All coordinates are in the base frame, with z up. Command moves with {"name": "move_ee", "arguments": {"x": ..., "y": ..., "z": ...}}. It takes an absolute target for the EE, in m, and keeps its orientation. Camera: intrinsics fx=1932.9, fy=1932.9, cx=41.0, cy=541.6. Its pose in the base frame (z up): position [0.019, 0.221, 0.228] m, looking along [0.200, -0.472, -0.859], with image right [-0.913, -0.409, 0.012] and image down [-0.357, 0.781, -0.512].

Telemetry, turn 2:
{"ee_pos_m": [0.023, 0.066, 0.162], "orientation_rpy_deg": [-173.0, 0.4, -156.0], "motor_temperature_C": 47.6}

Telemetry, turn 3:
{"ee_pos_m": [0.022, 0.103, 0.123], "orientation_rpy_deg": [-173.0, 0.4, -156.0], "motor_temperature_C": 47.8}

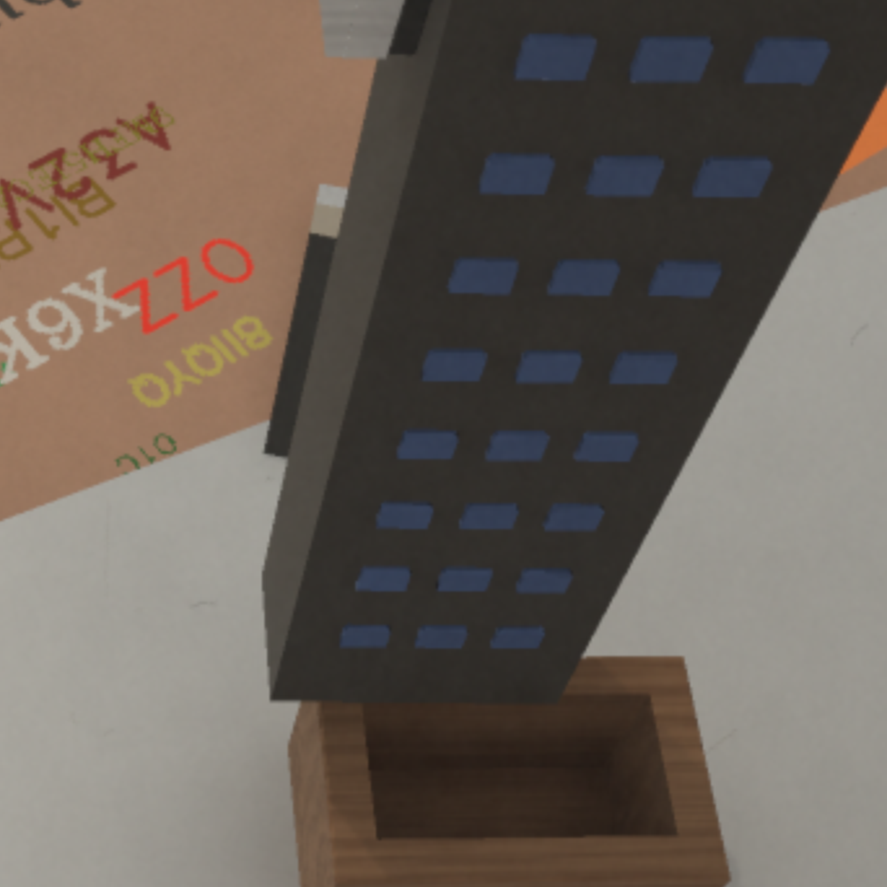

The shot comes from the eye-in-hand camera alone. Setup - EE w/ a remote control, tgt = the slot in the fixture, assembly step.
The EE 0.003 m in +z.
{"name": "move_ee", "arguments": {"x": 0.022, "y": 0.103, "z": 0.126}}
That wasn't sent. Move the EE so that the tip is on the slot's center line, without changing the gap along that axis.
{"name": "move_ee", "arguments": {"x": 0.005, "y": 0.112, "z": 0.123}}
